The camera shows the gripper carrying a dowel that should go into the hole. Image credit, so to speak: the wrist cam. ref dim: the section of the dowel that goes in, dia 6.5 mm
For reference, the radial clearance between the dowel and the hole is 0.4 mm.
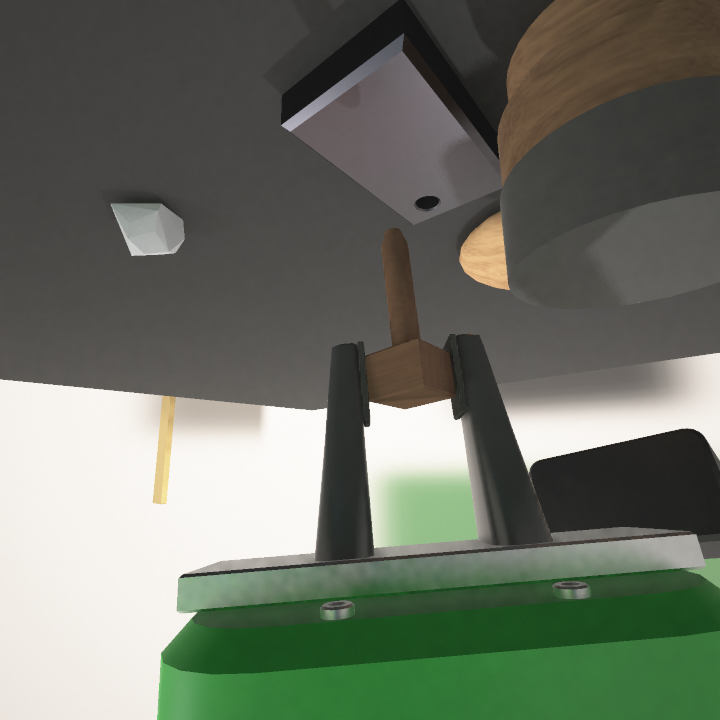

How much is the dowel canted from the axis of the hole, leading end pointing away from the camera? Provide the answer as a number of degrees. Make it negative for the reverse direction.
5
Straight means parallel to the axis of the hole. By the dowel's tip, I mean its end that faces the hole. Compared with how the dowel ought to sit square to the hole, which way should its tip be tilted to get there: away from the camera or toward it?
Toward it
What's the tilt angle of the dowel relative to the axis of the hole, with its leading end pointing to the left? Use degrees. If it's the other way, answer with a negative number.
4
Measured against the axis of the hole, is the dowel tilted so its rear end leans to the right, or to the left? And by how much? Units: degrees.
4° right
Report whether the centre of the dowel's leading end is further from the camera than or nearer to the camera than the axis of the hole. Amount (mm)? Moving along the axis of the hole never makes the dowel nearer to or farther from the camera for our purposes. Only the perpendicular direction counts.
26.4 mm nearer
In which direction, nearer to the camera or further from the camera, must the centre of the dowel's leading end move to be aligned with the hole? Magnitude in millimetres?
26.4 mm further
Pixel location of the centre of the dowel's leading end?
[392, 232]
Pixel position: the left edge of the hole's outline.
[415, 205]
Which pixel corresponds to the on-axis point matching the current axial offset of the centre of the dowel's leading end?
[431, 274]
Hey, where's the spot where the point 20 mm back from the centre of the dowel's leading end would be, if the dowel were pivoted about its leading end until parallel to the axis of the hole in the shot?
[395, 309]
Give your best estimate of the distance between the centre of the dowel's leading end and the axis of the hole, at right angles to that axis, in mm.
28.2
